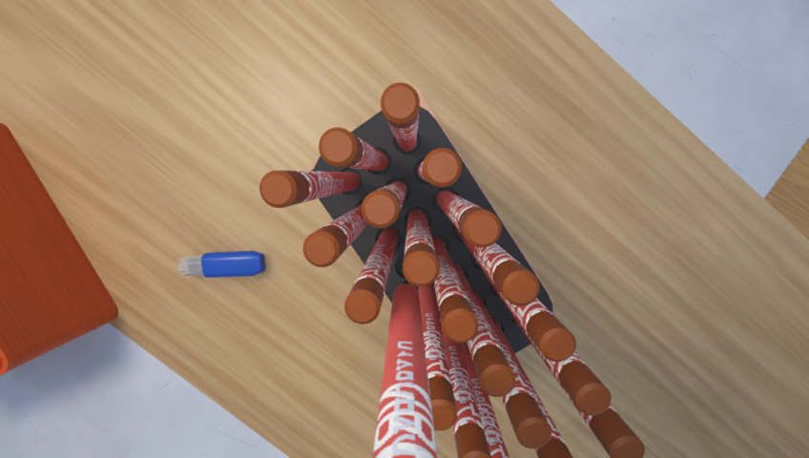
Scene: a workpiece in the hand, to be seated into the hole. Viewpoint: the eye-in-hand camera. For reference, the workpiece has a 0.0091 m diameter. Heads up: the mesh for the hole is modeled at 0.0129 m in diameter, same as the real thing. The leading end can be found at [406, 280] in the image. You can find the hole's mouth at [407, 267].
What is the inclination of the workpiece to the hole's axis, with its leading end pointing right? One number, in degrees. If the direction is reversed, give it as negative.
-1.0
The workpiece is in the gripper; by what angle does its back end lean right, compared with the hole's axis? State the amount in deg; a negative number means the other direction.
1.0
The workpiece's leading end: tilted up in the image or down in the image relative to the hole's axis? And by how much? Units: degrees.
down, 2.0 degrees
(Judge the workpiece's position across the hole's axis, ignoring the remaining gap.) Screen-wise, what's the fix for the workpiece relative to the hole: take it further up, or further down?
Take it further down on the screen.
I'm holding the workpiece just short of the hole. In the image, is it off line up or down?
up
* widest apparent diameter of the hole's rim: 25 px
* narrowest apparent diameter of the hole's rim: 24 px
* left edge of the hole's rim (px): [395, 266]
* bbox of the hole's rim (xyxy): [395, 254, 420, 279]
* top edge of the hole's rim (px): [407, 254]
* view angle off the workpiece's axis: 14.5 degrees
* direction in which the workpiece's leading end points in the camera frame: [0.01, -0.11, 0.99]
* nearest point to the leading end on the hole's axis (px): [406, 291]
